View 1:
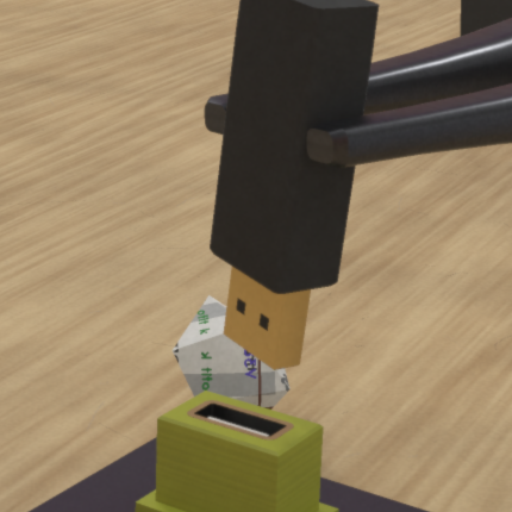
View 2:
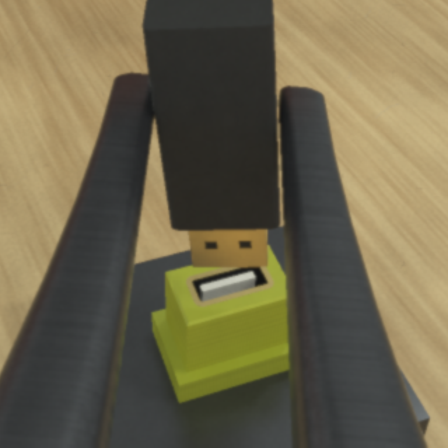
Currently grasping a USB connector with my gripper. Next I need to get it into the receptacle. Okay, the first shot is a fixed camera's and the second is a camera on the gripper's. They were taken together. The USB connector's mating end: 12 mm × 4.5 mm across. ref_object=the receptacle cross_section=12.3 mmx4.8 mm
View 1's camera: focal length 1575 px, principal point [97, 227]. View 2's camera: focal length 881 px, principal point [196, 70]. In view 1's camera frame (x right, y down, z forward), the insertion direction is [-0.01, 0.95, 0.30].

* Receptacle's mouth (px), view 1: [239, 419]
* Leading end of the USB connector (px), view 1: [260, 350]
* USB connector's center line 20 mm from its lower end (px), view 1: [279, 212]
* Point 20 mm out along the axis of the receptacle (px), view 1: [245, 281]
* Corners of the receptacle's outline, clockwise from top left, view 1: [192, 413], [211, 402], [287, 425], [269, 437]
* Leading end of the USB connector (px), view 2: [230, 256]
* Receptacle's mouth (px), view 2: [229, 282]
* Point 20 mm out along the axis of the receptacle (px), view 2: [234, 198]
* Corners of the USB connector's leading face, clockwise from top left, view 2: [194, 246], [267, 245], [268, 267], [192, 268]
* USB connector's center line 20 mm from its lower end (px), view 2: [222, 169]
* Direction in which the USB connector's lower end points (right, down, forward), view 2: [0.08, 0.78, 0.63]
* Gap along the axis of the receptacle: 9.7 mm
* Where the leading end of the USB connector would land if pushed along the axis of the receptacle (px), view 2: [228, 296]
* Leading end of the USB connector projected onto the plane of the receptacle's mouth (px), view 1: [258, 415]
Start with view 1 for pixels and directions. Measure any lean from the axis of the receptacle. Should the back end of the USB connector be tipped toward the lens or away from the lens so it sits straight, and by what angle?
Away from the lens, 3°
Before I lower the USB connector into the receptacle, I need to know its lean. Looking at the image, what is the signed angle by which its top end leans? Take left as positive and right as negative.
-5°
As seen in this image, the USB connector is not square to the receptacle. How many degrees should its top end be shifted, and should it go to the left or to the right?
5 degrees, to the left
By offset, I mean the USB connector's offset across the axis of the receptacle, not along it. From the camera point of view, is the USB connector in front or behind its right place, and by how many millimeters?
Behind, 1.6 mm
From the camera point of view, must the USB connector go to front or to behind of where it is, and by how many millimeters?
To front, 1.6 mm
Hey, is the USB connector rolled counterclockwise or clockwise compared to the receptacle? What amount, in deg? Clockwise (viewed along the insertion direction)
22° clockwise
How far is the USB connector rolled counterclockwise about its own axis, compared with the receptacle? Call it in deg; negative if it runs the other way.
-22
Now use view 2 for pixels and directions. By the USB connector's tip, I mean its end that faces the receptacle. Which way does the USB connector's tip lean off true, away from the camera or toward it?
Away
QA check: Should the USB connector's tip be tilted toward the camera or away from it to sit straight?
The tip should be tilted 2° toward the camera.
